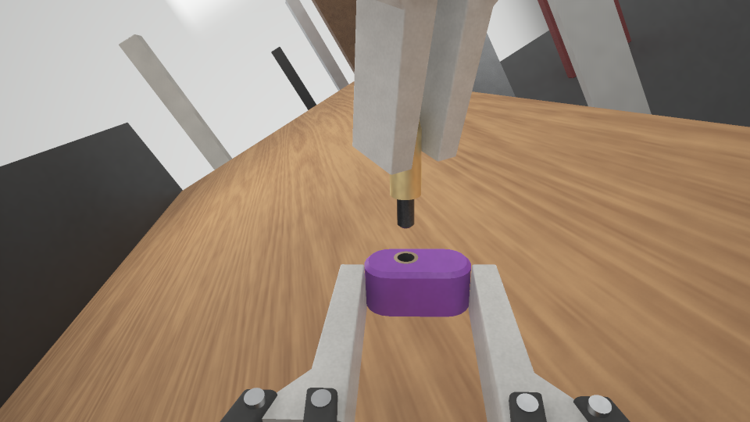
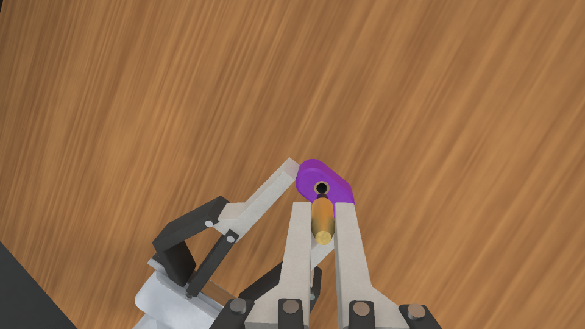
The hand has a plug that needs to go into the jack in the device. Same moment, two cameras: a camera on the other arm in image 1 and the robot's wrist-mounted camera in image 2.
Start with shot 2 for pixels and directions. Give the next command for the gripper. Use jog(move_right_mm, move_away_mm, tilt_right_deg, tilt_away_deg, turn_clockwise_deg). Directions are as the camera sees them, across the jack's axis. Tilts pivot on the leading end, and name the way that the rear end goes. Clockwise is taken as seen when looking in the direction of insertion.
jog(0.0, 0.0, 0, 0, 0)
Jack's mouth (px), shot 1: [405, 257]
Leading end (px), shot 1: [405, 225]
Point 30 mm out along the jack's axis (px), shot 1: [405, 171]
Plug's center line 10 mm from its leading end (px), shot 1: [405, 196]
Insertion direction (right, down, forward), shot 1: [0.03, 0.91, 0.41]
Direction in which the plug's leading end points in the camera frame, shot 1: [0.03, 0.91, 0.41]
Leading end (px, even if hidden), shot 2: [322, 197]
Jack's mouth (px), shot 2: [321, 188]
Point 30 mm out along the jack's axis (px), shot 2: [322, 214]
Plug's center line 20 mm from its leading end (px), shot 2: [322, 216]
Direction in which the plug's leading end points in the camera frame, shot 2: [0.06, -0.33, 0.94]
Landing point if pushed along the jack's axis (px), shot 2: [321, 188]
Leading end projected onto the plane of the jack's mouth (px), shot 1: [405, 257]
